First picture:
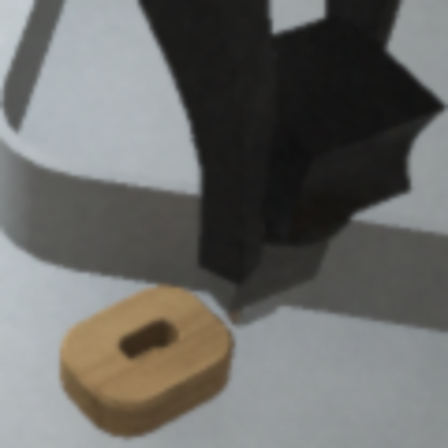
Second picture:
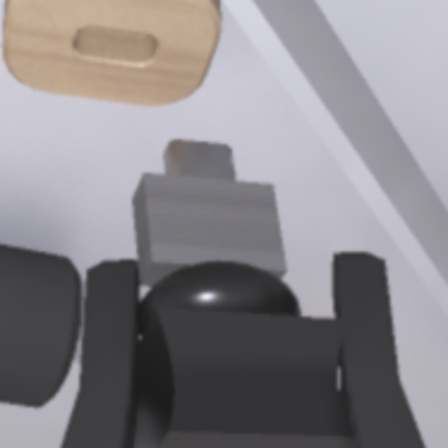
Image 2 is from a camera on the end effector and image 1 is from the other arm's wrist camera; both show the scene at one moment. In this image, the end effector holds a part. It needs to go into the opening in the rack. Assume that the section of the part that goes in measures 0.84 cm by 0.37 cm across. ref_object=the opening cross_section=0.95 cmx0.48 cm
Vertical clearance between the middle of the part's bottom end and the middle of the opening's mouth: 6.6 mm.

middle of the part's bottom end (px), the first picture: [251, 311]
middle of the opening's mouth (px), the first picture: [149, 339]
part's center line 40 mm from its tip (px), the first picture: [325, 94]
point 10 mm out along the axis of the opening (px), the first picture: [154, 293]
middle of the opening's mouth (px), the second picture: [115, 46]
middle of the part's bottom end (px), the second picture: [197, 150]
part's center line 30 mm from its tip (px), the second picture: [225, 370]
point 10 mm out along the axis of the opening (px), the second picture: [117, 110]
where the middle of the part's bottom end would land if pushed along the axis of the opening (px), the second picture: [194, 109]
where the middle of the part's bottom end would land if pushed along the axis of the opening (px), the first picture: [245, 342]

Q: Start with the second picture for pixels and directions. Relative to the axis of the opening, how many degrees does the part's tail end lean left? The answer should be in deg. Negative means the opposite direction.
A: -3

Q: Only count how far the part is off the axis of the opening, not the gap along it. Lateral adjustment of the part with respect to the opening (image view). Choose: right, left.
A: Left

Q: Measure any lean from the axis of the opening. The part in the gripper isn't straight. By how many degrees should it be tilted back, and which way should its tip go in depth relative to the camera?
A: 5°, tip away from the camera

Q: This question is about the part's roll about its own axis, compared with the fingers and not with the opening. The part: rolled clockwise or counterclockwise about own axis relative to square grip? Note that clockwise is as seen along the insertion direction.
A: clockwise

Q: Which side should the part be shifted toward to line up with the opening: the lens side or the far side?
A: the lens side

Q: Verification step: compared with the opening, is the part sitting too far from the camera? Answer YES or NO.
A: YES

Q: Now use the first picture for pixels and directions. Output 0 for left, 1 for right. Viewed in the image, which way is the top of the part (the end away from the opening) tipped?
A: 1

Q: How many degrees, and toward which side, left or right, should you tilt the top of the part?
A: 6 degrees, left
